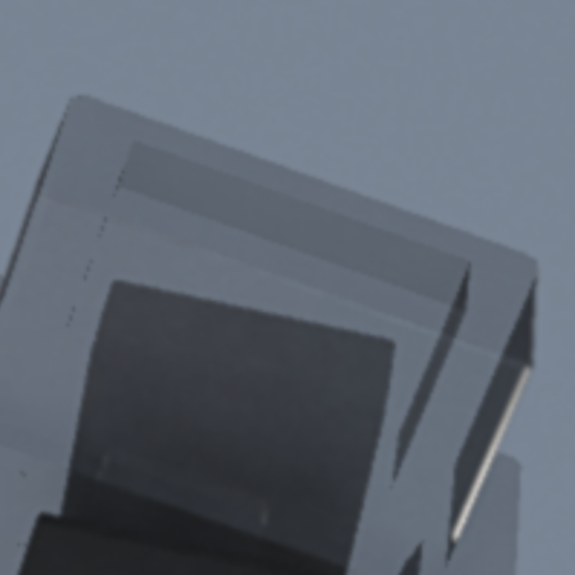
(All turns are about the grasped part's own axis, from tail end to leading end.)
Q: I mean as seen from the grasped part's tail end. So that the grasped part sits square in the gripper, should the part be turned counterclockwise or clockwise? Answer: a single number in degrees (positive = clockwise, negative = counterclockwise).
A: +0.1
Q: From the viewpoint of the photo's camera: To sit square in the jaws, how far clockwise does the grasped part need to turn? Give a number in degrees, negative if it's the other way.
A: -0.1
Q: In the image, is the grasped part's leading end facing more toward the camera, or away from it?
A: toward
